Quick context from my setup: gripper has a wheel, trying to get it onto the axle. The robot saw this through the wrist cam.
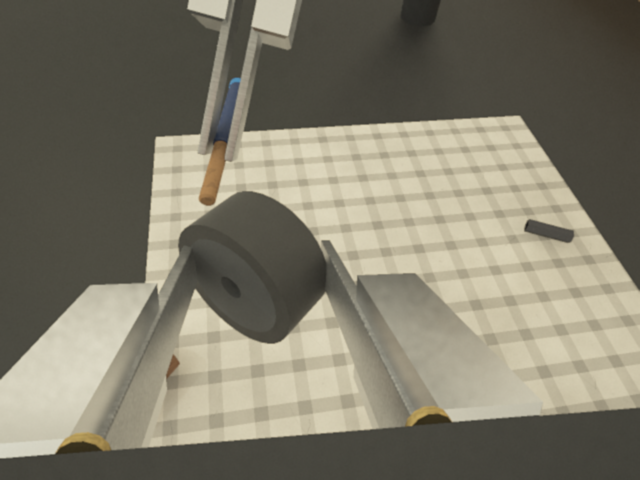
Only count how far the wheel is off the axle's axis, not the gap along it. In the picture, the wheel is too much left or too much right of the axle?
Too much right
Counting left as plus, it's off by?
-25.6 mm
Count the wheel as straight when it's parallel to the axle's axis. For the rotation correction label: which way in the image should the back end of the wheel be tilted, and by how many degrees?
Right, 34°
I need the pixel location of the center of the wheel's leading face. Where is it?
(273, 249)
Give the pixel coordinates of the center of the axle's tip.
(206, 201)
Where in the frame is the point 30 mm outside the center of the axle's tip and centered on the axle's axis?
(188, 268)
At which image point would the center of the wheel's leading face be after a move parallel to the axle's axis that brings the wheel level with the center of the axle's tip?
(278, 207)
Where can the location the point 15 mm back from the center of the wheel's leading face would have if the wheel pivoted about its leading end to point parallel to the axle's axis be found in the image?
(269, 286)
